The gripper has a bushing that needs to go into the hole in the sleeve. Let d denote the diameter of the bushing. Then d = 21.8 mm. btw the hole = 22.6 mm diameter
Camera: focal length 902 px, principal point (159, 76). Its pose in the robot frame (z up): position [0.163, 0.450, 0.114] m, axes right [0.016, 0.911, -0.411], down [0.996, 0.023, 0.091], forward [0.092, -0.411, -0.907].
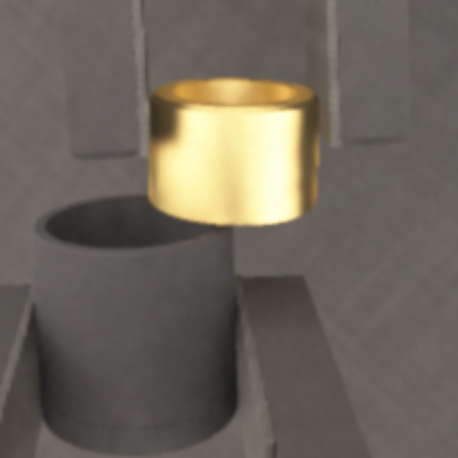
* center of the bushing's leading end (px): (232, 196)
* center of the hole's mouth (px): (132, 220)
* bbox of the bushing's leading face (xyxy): [150, 174, 316, 224]
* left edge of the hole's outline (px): (45, 222)
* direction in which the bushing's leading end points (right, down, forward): [0.00, 0.99, 0.17]
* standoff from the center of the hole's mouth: 2 mm
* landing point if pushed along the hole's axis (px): (232, 210)
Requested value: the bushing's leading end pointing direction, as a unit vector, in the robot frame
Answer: [1.00, -0.05, -0.06]
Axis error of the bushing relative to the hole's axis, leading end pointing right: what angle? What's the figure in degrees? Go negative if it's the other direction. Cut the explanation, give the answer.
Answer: -2
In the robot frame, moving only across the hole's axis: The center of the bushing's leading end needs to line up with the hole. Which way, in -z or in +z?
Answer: +z
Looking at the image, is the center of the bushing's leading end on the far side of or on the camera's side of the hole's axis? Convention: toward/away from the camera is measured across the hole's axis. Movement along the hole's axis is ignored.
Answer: far side
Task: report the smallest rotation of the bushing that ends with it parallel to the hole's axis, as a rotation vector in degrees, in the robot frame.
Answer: [0, -1, 3]
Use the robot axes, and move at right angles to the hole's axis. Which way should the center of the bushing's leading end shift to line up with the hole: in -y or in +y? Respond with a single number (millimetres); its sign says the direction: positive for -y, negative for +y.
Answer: +11
